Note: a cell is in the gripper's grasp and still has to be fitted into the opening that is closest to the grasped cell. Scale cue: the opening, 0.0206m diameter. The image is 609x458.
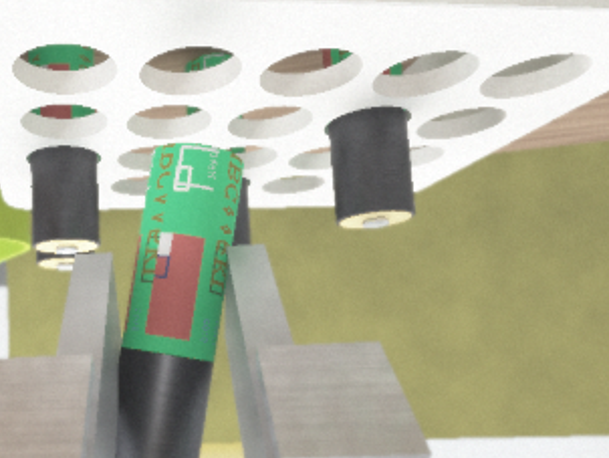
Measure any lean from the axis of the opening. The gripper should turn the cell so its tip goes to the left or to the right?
So the tip goes to the left.

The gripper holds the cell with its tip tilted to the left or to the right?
The tip is tilted to the right.

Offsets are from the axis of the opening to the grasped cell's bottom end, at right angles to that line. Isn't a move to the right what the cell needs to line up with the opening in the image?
No

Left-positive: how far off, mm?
-0.6 mm

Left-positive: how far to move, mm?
0.6 mm
